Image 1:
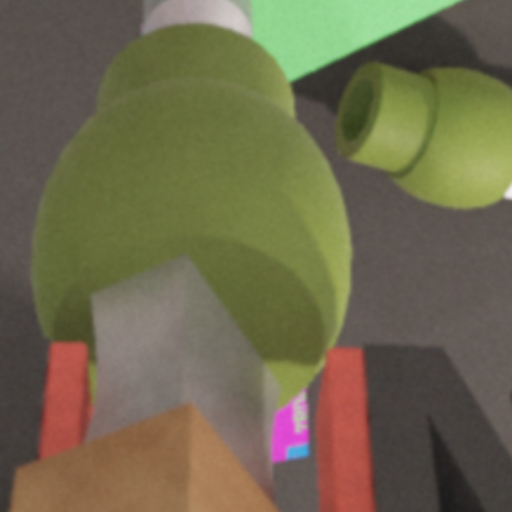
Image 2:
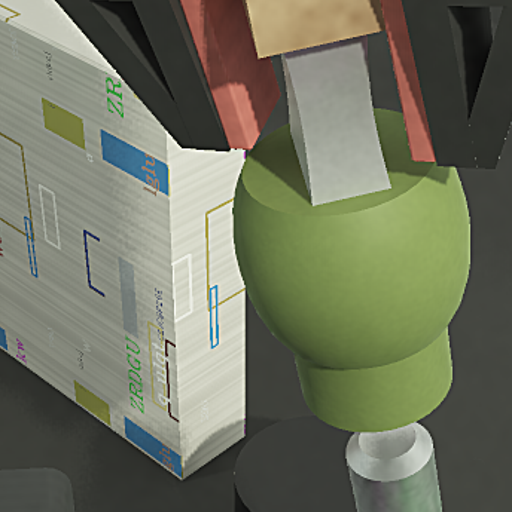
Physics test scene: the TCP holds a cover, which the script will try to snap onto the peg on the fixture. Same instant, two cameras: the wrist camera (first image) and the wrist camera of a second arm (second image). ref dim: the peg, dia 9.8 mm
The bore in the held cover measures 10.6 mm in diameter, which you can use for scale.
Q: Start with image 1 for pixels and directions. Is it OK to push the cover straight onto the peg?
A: Yes. It's lined up and straight, so push it straight on.
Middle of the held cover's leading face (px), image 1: (195, 110)
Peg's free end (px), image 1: (196, 54)
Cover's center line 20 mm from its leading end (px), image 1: (191, 265)
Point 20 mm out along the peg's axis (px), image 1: (193, 191)
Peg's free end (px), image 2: (387, 438)
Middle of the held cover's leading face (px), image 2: (377, 380)
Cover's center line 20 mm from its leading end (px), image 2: (350, 229)
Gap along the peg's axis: 0.0088 m
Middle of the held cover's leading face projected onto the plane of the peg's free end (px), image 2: (387, 438)
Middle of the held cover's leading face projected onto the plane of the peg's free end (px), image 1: (196, 54)

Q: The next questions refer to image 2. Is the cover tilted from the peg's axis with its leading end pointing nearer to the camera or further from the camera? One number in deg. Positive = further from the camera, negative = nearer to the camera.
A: 0
